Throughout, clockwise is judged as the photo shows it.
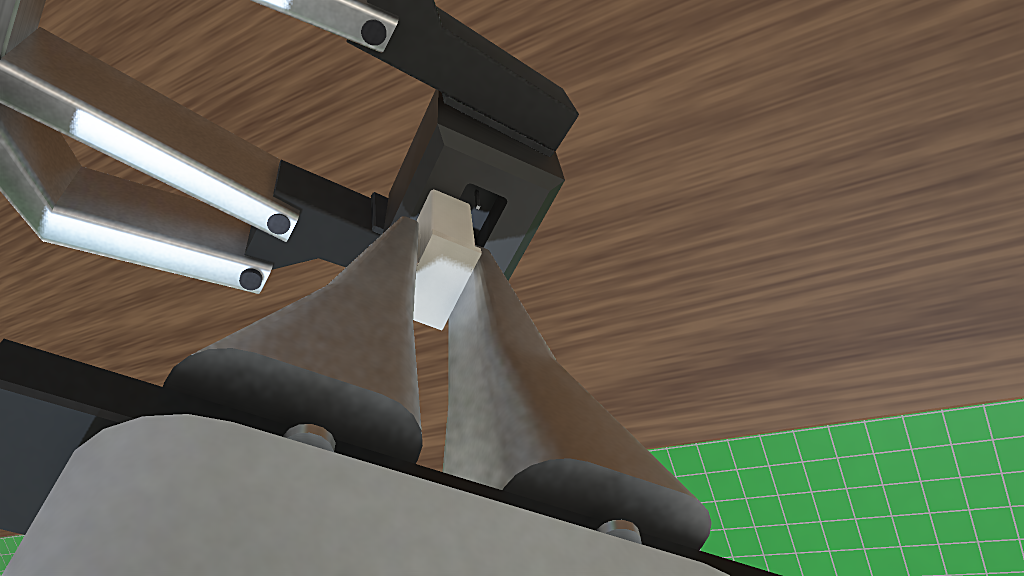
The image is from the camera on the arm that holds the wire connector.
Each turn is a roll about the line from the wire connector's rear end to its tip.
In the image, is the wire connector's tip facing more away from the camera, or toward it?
away

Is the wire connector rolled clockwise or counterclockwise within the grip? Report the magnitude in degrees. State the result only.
0°
